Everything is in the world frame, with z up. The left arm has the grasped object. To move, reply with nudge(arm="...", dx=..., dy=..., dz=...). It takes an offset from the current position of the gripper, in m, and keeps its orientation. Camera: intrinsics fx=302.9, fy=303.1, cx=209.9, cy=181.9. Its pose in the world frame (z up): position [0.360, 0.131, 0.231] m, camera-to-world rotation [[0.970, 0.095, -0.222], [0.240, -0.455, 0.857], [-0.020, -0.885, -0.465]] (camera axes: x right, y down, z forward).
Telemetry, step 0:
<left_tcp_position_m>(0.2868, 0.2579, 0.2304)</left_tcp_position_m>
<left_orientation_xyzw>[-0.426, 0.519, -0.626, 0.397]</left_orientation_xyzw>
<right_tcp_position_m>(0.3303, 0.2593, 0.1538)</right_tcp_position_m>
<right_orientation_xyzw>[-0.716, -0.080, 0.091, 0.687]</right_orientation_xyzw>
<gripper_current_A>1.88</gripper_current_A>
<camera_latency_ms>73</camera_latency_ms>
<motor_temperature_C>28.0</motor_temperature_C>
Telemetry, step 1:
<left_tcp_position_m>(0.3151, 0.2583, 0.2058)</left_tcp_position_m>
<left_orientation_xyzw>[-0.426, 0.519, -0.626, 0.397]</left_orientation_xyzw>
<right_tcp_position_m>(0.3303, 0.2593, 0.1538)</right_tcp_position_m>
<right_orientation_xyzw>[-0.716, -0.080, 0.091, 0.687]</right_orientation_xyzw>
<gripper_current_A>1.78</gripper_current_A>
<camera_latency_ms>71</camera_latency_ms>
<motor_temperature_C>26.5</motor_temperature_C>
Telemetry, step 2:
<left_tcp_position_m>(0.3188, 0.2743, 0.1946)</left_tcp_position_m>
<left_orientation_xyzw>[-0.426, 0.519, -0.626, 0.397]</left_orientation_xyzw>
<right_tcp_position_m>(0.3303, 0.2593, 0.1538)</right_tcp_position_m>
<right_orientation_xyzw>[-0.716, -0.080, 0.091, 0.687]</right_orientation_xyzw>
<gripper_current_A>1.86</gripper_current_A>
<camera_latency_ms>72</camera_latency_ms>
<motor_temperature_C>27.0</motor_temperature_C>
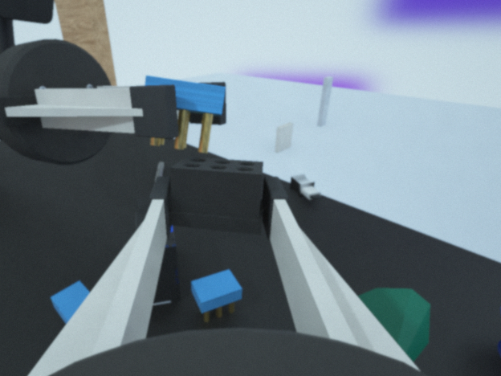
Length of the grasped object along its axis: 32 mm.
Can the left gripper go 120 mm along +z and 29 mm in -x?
nudge(arm="left", dx=-0.0290, dy=0.0000, dz=0.1200)
